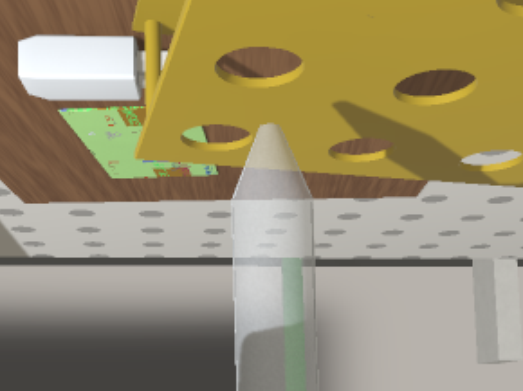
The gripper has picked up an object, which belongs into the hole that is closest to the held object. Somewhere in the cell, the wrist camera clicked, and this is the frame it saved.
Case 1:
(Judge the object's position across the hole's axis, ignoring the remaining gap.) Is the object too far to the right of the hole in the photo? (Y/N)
Y
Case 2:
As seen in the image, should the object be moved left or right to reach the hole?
Left
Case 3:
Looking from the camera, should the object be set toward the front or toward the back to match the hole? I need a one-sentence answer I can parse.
It should be set toward the back.
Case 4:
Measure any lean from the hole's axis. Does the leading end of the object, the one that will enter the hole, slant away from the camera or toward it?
toward
